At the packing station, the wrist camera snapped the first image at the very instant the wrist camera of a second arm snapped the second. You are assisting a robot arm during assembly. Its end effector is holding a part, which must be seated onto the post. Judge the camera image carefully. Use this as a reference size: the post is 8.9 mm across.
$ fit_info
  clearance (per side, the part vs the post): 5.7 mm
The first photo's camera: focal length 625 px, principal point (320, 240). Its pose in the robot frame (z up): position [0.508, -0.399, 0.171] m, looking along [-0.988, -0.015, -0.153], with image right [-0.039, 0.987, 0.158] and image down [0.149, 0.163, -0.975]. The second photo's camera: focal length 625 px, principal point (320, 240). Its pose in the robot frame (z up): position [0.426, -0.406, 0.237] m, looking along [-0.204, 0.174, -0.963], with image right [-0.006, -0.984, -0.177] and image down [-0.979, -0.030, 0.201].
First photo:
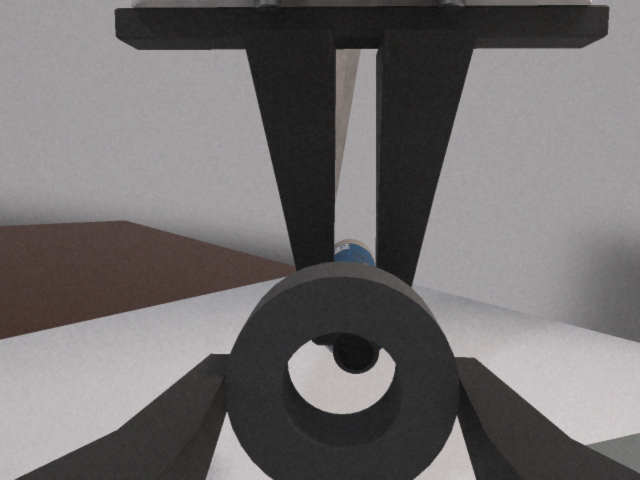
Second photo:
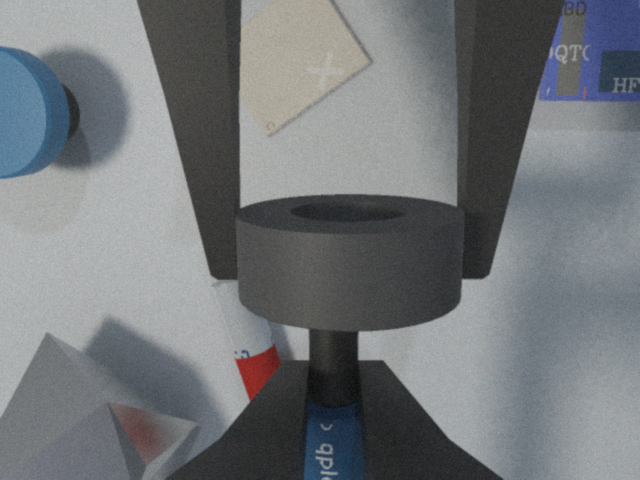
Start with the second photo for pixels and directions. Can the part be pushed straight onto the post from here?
Yes. It's lined up and straight, so push it straight on.
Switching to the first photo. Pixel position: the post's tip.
(356, 353)
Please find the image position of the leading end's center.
(341, 362)
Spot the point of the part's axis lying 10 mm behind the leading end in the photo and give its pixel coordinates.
(341, 381)
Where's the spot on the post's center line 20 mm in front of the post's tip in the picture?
(358, 393)
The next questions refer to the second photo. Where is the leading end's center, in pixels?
(348, 292)
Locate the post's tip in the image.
(333, 297)
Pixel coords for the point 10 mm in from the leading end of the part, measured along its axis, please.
(349, 238)
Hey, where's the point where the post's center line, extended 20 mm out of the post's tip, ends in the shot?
(333, 184)
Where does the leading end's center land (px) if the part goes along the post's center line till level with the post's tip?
(348, 294)
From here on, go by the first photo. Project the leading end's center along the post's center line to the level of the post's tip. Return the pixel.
(341, 362)
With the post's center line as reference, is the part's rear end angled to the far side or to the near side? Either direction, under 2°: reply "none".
none
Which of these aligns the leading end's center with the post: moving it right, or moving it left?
right
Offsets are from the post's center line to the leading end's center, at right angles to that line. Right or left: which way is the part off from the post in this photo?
It's off to the left.
